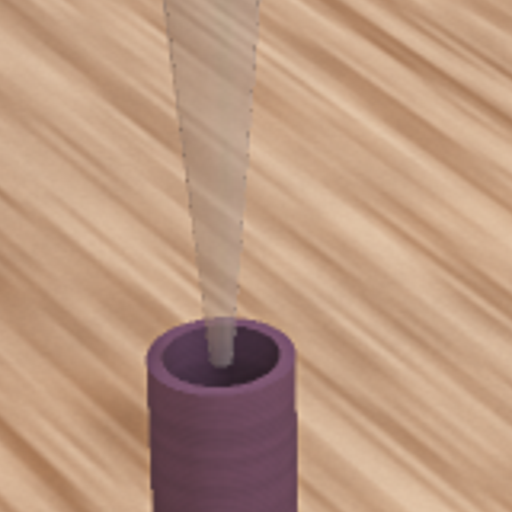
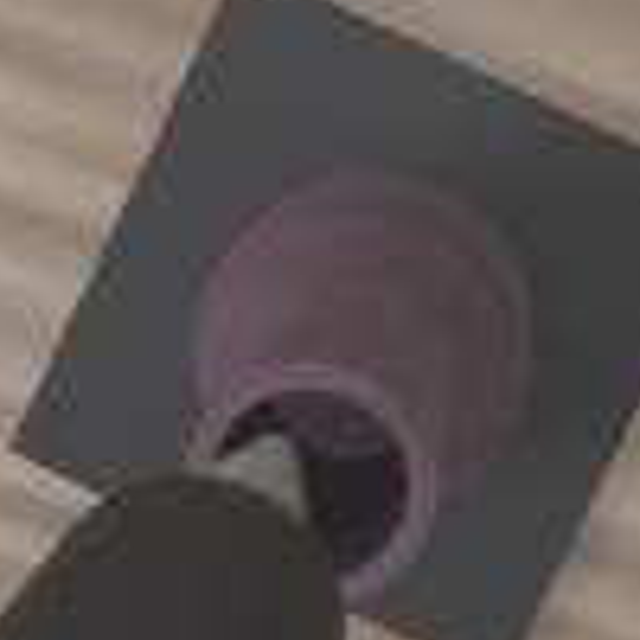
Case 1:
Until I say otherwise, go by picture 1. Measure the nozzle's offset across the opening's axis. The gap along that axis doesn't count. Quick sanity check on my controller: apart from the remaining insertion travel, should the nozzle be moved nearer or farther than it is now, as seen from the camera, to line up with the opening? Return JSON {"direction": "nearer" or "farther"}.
{"direction": "farther"}
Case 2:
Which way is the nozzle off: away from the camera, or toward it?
toward
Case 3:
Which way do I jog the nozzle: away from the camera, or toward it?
away
